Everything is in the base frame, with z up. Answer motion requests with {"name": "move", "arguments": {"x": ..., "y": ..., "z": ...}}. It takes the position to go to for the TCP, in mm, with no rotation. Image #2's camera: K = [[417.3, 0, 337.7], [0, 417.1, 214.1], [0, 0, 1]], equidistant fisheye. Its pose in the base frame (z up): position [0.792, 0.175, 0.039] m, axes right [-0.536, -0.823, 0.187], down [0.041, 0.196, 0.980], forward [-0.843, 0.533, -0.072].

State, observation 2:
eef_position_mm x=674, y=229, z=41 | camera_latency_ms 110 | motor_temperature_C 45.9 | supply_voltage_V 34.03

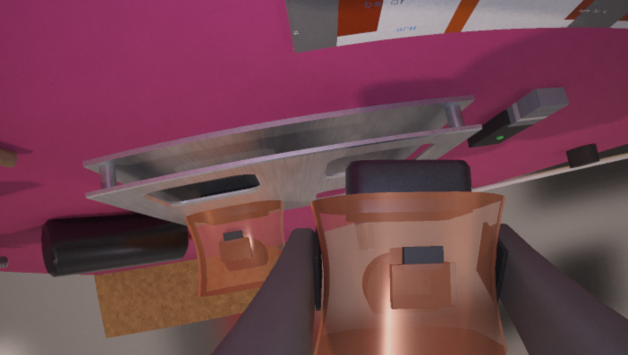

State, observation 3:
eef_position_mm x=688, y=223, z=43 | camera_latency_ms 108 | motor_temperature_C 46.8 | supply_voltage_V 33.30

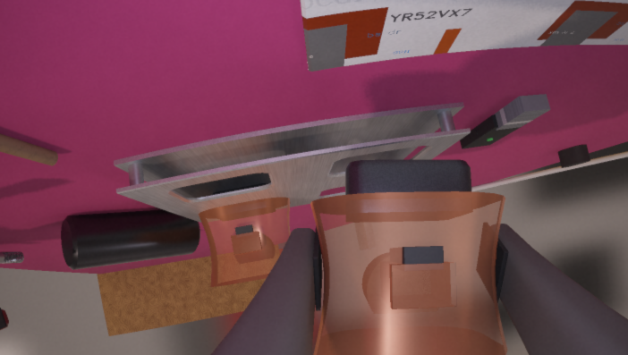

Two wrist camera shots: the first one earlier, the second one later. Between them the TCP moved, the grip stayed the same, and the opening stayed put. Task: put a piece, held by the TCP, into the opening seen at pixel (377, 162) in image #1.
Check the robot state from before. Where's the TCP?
x=688, y=223, z=43
